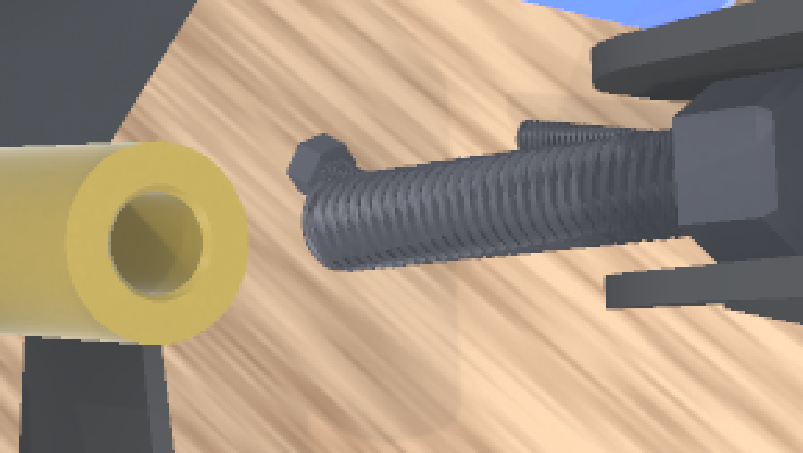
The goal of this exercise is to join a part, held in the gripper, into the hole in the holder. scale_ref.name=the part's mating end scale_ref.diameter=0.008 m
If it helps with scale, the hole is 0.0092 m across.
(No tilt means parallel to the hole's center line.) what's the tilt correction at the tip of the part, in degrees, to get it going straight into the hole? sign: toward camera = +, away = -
-2°
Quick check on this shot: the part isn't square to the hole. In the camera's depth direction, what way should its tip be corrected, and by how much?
Away from the camera, 2°
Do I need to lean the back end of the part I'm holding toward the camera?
Yes.
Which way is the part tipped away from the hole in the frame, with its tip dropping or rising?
dropping
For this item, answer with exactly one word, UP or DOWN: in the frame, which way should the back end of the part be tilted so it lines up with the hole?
DOWN
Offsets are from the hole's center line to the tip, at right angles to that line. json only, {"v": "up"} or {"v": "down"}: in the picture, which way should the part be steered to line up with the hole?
{"v": "down"}
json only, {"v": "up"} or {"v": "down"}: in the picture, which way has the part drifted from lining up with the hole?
{"v": "up"}
